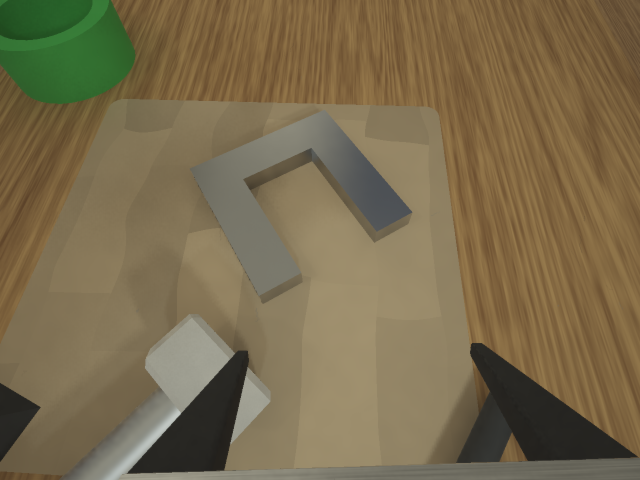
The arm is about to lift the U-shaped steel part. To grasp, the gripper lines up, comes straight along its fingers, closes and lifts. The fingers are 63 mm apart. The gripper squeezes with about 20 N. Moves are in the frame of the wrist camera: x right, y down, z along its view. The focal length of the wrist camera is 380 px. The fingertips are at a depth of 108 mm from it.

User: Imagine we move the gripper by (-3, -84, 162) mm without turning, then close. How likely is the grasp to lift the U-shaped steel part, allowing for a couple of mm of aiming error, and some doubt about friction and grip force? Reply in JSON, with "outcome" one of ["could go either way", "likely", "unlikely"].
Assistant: {"outcome": "unlikely"}

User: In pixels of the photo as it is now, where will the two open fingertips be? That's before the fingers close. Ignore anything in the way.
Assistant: (287, 167) and (376, 164)
